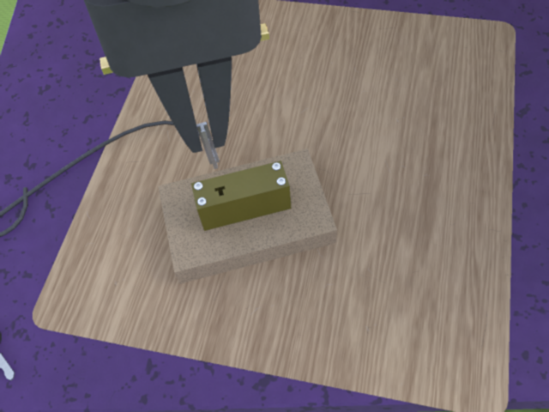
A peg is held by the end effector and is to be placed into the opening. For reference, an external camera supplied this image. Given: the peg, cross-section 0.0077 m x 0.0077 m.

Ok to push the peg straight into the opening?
Not yet. Swing the peg's back end 3 deg right, pivoting on its tip. Move the peg 1.2 mm left and 3.6 mm towards the camera. Then push it straight in.
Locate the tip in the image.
[215, 165]
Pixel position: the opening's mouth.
[220, 191]
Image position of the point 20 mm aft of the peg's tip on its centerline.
[210, 149]
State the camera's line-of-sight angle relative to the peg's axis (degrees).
36
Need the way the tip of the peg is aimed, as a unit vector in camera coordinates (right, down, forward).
[0.11, 0.51, 0.86]
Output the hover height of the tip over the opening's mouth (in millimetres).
31.9
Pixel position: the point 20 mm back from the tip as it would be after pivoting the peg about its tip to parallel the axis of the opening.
[211, 149]
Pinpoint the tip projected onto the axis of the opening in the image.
[214, 169]
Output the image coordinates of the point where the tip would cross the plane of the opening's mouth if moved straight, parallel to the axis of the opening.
[221, 187]
